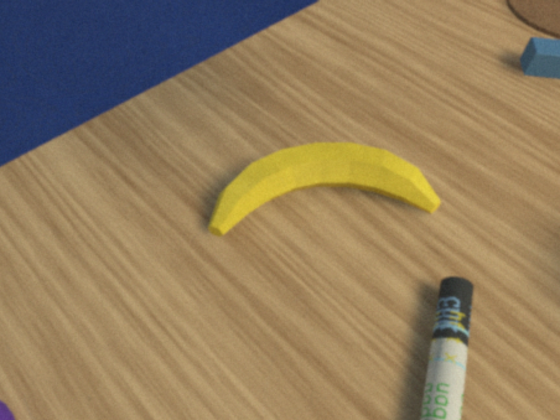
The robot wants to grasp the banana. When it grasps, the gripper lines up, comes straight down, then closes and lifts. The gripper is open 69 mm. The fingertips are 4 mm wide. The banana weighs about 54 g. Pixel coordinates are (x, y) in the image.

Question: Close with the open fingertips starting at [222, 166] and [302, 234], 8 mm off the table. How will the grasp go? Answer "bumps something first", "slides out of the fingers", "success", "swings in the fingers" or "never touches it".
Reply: success
